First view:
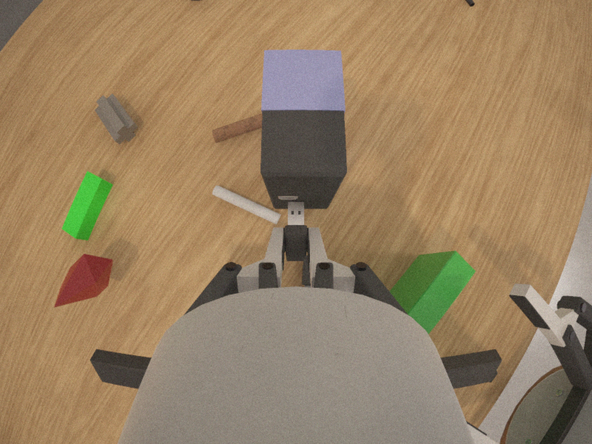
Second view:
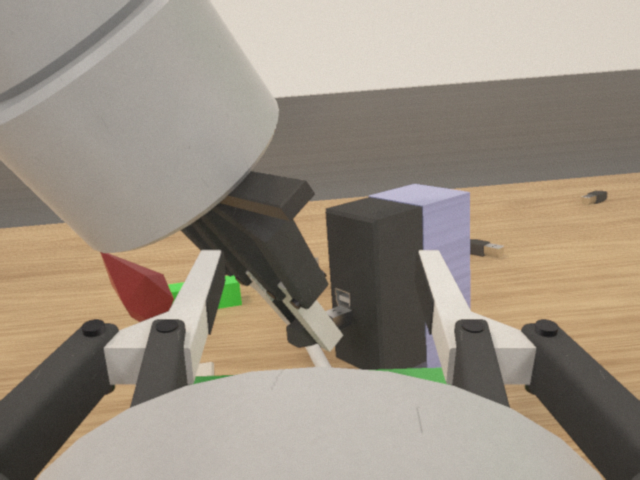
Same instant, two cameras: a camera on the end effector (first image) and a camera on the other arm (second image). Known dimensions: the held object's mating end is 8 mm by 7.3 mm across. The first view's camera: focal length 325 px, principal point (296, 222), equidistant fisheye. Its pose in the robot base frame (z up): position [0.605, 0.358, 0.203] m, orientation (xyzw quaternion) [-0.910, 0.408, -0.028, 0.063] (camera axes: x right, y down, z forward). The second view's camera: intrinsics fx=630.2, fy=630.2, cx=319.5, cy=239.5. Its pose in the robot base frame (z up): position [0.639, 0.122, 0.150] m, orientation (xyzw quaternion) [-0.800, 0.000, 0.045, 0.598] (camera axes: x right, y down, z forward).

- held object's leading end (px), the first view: (295, 203)
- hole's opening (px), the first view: (288, 197)
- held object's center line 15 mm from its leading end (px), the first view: (295, 232)
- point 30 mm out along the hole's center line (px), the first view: (287, 258)
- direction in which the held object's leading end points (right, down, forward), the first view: [0.00, -0.99, 0.14]
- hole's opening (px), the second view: (342, 299)
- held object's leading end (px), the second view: (347, 315)
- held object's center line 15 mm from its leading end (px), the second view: (320, 325)
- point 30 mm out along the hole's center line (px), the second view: (288, 320)
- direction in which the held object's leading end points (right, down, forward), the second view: [0.78, -0.23, 0.58]
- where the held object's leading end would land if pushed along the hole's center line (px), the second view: (349, 314)
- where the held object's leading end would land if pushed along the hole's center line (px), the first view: (295, 200)
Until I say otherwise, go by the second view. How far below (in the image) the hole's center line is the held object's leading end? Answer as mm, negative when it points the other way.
7.1
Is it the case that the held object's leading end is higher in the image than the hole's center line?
no
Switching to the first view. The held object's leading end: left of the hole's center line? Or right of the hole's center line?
right
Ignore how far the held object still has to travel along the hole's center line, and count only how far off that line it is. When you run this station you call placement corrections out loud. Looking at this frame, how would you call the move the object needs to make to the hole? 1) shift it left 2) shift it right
1
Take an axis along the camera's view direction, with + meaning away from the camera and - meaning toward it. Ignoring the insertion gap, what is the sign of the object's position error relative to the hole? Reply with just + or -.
+
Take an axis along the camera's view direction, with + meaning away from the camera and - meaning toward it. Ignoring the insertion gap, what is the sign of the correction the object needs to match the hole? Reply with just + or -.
-
